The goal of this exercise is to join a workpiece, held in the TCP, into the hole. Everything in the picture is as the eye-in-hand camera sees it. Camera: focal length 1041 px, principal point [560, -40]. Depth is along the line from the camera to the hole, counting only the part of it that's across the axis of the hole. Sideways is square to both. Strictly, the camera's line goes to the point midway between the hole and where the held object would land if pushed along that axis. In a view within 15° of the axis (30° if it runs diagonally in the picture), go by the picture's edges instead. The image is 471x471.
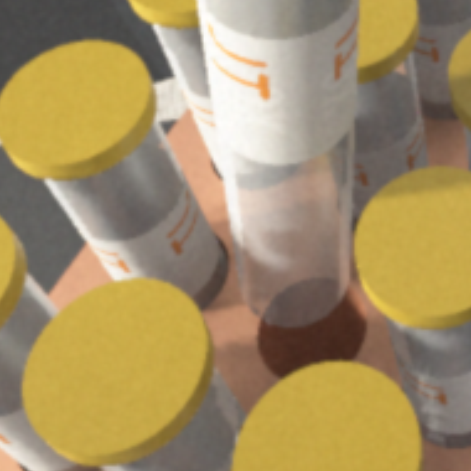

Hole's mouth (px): [312, 329]
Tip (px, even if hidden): [295, 276]
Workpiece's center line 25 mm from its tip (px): [292, 217]
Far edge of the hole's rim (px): [294, 283]
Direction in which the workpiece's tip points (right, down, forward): [-0.16, 0.66, 0.73]
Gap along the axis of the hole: 23.3 mm
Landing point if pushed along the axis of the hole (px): [313, 322]

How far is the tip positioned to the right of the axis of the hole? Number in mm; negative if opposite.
0.7

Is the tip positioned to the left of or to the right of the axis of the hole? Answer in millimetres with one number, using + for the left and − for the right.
-0.7

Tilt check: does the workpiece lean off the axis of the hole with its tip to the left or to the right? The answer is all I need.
Left

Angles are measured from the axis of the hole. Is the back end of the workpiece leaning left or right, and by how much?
Right, 7.6°

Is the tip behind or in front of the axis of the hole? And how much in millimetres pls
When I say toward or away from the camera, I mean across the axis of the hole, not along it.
1.4 mm behind
